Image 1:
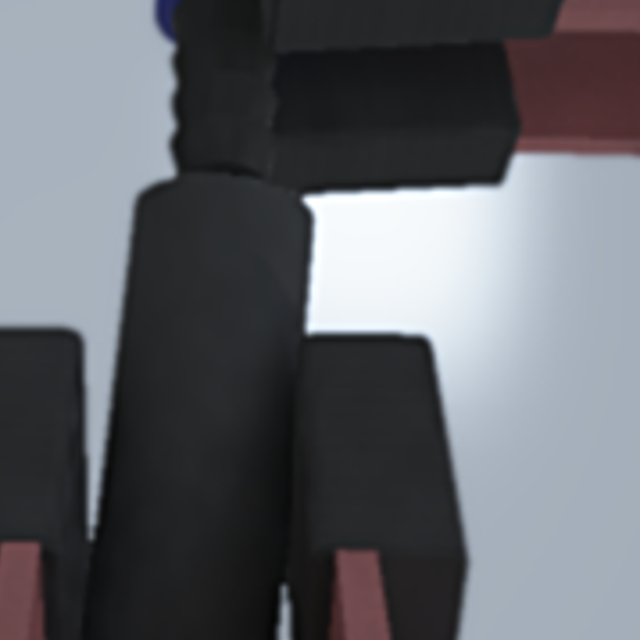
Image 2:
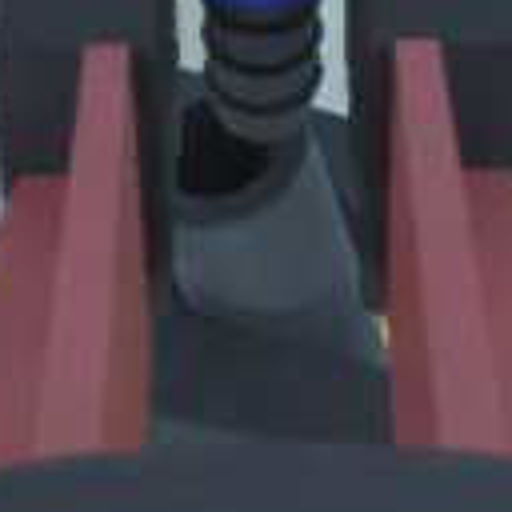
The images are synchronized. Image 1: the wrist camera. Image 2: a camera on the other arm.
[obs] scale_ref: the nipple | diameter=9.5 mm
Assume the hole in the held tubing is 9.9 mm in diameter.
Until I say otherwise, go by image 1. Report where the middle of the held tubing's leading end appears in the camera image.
[225, 209]

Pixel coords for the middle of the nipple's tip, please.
[222, 186]

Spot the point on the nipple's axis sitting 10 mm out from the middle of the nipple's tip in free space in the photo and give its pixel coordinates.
[221, 287]

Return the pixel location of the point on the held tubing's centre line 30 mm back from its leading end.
[187, 568]

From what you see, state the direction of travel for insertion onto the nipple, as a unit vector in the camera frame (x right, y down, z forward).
[0.04, -0.87, 0.50]

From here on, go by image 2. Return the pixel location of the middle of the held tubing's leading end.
[217, 145]

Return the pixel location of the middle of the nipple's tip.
[263, 104]

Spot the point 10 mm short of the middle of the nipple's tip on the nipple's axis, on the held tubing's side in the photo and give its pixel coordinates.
[265, 183]

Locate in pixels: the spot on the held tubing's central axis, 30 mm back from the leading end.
[292, 326]

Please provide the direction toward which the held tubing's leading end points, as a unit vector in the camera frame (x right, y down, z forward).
[-0.23, -0.68, -0.69]

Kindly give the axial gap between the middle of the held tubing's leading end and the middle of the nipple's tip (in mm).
4.8 mm

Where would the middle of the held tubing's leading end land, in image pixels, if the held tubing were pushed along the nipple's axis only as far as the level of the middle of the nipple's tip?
[215, 106]

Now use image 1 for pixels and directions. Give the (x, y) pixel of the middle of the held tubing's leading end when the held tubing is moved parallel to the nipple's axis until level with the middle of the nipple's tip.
[225, 160]

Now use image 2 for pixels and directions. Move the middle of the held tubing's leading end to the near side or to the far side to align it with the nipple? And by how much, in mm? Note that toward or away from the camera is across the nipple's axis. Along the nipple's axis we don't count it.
0.0 mm

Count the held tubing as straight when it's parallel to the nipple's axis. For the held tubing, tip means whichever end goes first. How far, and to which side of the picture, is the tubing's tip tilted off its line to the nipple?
12° to the left

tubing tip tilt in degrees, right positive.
-12

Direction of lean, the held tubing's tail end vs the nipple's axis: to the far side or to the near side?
Far side

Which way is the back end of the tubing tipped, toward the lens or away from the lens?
Away from the lens
